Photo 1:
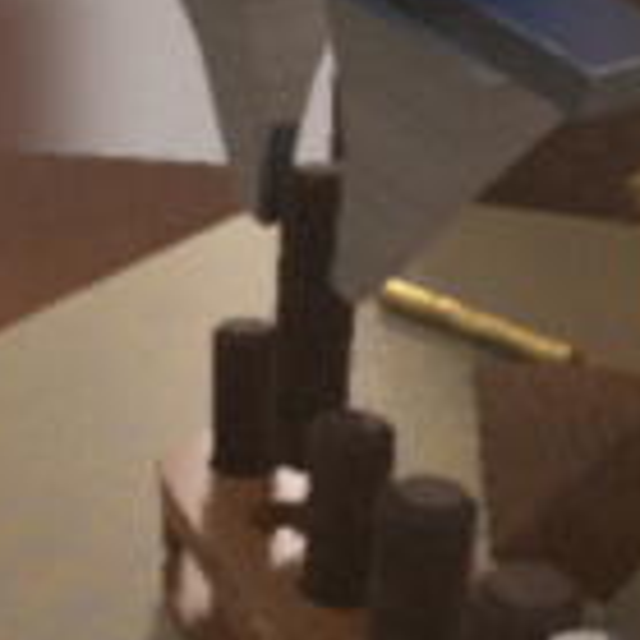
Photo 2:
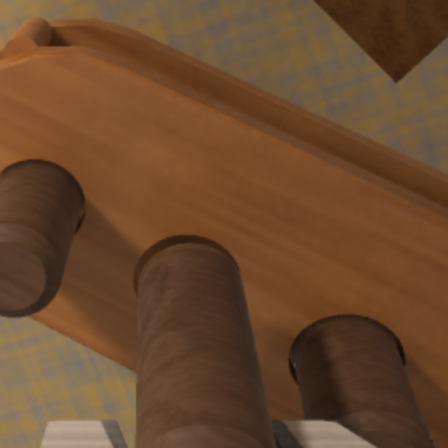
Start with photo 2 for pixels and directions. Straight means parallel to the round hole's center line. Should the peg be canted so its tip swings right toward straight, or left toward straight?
Right
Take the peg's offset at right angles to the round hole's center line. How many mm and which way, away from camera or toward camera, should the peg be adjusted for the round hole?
3 mm away from the camera.
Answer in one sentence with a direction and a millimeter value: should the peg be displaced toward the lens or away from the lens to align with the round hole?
It should be displaced 3 mm away from the lens.
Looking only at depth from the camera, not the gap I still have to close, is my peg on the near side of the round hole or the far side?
It's on the near side.
